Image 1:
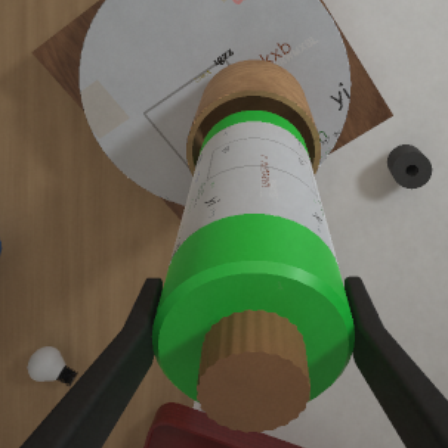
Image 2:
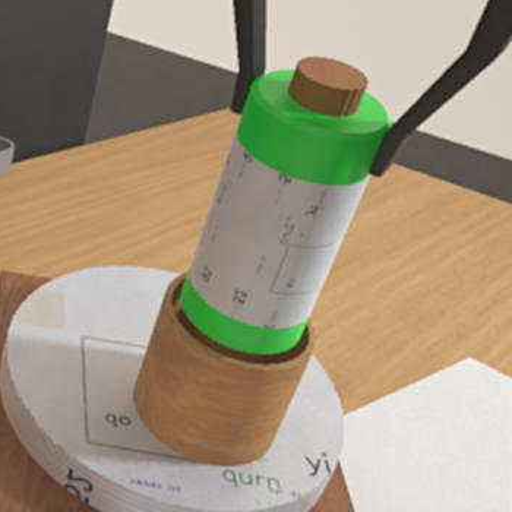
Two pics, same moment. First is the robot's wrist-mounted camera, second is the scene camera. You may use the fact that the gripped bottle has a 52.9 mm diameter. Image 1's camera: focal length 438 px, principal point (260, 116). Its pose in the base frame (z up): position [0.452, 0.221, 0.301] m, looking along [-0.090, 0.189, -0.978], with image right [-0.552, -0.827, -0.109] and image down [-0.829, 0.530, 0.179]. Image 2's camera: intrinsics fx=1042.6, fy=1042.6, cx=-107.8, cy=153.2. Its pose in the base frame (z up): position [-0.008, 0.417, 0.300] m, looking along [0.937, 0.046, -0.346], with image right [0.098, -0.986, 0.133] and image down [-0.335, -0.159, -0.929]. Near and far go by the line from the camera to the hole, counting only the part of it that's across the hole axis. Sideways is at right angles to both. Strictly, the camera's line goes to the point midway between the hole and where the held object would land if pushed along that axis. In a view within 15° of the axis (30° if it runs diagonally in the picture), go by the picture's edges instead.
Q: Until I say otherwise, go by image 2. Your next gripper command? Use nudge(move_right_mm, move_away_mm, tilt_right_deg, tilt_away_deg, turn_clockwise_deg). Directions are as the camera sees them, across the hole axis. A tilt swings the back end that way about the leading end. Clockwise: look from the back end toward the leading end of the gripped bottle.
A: nudge(0.3, 1.9, 0, 0, 0)
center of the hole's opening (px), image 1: (253, 153)
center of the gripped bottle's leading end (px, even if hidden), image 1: (254, 159)
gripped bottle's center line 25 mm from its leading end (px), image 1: (254, 184)
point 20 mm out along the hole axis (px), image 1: (253, 173)
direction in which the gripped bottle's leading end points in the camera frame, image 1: [-0.01, -0.35, 0.94]
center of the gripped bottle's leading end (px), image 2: (239, 315)
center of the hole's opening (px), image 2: (239, 315)
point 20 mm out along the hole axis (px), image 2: (252, 281)
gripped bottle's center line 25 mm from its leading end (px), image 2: (256, 271)
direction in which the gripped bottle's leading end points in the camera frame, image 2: [-0.11, 0.84, 0.54]
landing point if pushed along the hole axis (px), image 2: (238, 317)
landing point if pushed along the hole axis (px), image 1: (254, 157)
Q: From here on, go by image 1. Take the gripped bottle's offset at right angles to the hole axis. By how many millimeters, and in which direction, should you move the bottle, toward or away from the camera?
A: 2.0 mm toward the camera
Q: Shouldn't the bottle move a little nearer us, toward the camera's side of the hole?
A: Yes
